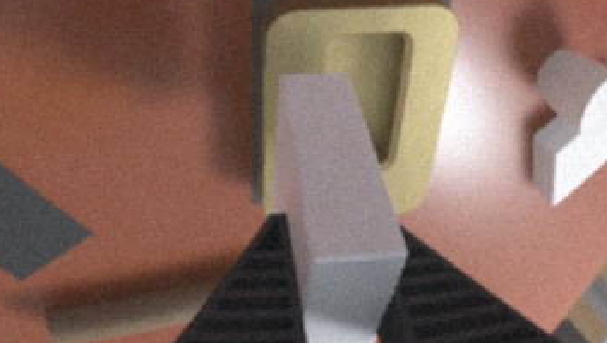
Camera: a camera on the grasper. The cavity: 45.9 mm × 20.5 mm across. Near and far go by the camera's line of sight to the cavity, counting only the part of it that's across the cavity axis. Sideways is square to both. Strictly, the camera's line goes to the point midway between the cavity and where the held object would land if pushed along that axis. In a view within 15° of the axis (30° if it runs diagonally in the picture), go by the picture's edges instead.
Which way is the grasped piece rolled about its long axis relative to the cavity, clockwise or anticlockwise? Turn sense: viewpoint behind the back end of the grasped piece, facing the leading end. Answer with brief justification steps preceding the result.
Across its leading end, its midline runs from (278, 139) to (335, 137)
Matched to the cavity, that would run from (278, 140) to (335, 136)
So it's rolled about 2° clockwise
Answer: Clockwise
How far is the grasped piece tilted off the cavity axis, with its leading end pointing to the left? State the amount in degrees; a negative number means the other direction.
-1
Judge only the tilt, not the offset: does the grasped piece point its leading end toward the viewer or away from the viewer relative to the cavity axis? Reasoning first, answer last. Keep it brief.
Leading end at (307, 138)
50 mm back along its center line: (337, 296)
If it were straight, that would be at (340, 290)
The difference has a component of 5.4 px away from the viewer
At about 2.81 px/mm, that's 5.4 / 2.81 = 1.9 mm
Its back end leans asin(1.9 / 50) = 2° that way, so its leading end points toward the viewer
Answer: Toward
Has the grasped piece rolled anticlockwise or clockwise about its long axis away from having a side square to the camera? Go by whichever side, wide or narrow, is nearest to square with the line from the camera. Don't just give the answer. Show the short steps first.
Across its leading end, its midline runs from (278, 139) to (335, 137)
Square to the camera, that would run from (278, 144) to (335, 132)
So it's rolled about 14° clockwise
Answer: Clockwise
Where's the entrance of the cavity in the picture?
(364, 109)
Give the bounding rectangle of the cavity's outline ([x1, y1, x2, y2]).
[323, 36, 408, 173]
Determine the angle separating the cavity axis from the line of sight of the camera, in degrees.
38°
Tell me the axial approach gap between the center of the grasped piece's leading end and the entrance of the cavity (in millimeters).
11.8 mm
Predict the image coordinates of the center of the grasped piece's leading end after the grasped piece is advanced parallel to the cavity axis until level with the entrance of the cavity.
(301, 113)
